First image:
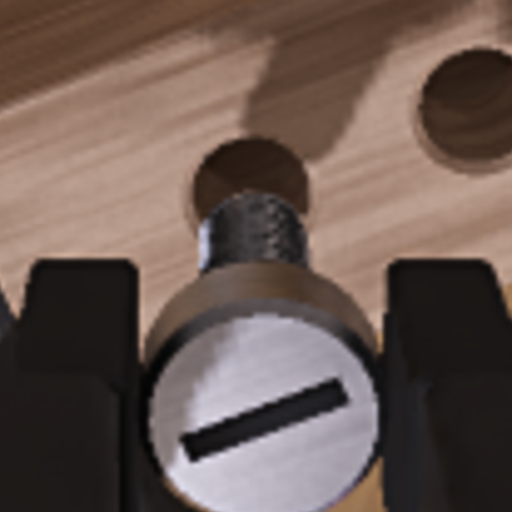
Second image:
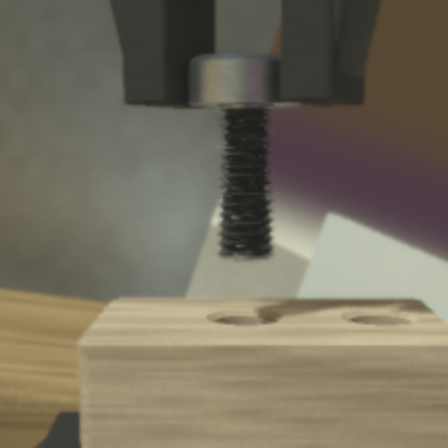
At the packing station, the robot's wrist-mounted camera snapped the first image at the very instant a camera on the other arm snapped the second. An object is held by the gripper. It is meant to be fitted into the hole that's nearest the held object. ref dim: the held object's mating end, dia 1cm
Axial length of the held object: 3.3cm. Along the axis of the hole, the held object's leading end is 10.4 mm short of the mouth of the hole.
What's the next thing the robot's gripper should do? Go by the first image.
It's lined up and straight, so slide it straight in.
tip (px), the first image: [254, 239]
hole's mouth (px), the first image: [251, 197]
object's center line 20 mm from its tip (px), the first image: [259, 341]
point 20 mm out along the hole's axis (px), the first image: [256, 287]
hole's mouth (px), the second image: [245, 316]
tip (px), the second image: [245, 256]
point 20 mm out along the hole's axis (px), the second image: [245, 200]
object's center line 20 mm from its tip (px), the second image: [245, 137]
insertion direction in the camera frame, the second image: [0.00, 0.99, 0.17]
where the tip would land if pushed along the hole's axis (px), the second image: [245, 316]
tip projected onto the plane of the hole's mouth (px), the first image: [251, 195]
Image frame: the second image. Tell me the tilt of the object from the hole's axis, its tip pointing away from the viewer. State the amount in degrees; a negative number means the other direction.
0
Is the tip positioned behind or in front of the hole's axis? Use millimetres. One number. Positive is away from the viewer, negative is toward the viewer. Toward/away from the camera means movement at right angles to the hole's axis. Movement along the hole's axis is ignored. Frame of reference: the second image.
0.2
